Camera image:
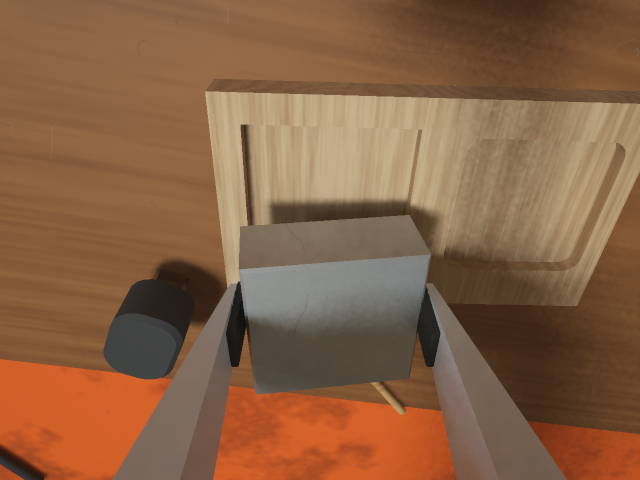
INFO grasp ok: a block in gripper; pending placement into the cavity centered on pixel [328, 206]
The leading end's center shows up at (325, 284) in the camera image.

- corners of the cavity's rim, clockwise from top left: (240, 124), (422, 129), (399, 272), (250, 269)
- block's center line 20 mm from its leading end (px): (333, 323)
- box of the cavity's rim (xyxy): [240, 124, 422, 272]
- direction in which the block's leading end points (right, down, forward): [-0.13, -0.56, 0.82]
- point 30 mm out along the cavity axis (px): (329, 255)
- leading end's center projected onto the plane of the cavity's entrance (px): (325, 264)
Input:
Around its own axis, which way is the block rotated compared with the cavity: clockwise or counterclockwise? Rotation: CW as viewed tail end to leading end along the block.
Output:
counterclockwise
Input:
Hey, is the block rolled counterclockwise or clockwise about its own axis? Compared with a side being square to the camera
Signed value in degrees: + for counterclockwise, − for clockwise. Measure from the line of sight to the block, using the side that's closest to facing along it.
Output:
-9.6
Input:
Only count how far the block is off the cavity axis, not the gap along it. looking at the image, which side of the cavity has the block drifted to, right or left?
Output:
left
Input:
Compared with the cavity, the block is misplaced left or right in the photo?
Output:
Left
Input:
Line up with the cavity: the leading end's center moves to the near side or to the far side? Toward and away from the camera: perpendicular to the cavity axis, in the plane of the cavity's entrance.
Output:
near side
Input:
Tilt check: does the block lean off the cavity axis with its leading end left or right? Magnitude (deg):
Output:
left, 7.3 degrees
